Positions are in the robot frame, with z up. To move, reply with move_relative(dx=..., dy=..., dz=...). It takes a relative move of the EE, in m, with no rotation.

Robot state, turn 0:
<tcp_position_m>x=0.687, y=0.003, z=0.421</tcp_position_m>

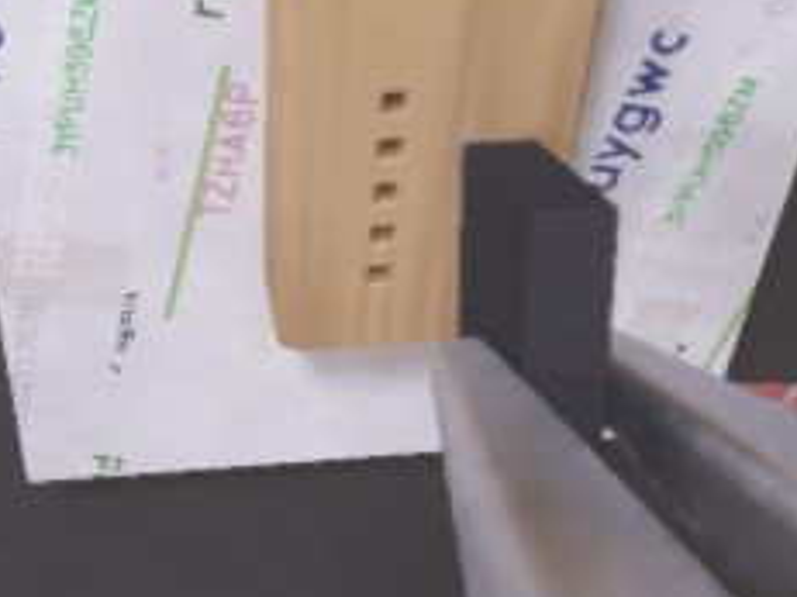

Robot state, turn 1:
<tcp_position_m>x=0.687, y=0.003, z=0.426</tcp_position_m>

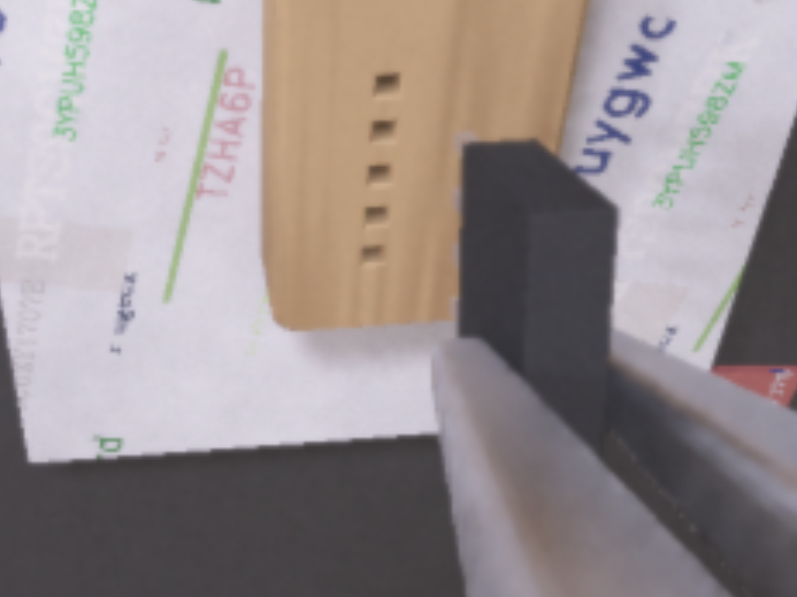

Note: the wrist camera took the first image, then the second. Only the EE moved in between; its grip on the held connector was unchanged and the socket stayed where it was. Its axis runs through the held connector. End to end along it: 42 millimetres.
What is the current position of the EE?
x=0.687, y=0.003, z=0.426
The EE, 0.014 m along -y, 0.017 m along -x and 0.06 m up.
move_relative(dx=-0.017, dy=-0.014, dz=0.060)
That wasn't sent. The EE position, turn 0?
x=0.687, y=0.003, z=0.421
